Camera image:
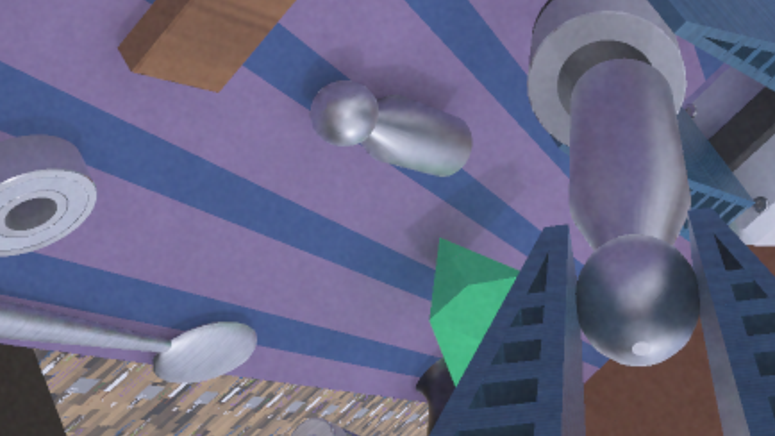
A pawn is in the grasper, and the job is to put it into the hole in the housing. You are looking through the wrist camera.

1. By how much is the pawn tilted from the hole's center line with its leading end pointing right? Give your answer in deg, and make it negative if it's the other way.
1

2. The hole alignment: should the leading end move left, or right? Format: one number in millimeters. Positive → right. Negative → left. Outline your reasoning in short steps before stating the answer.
Leading end at (621, 101), hole at (606, 86)
Gap along the axis ≈ 7.4 mm
Pushed straight in, it lands at (619, 85)
Its miss has a component of 12.9 px right
Scale that way ≈ 4.84 px/mm
Offset = 12.9 / 4.84 = 2.7 mm
Final answer: -2.7

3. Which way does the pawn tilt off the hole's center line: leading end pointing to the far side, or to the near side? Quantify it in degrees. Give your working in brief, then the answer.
If it were straight, the pawn would be seen about 27° from end-on
It's seen about 33° from end-on
Its rear end leans 33 - 27 = 6° to the far side, so its leading end points to the near side
Final answer: 6° to the near side
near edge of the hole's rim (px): (601, 40)
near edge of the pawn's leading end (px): (617, 59)
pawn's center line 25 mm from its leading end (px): (628, 180)
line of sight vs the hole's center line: 26°
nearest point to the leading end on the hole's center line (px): (608, 102)
